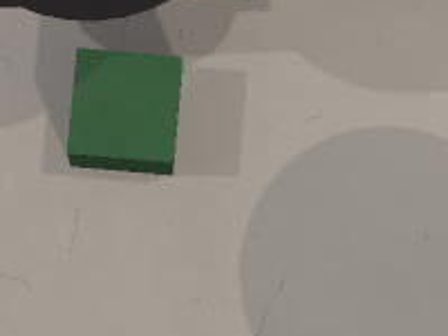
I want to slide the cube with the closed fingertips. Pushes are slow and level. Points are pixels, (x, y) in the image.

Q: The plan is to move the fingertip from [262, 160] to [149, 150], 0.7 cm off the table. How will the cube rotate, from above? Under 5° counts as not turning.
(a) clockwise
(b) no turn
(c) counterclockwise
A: a
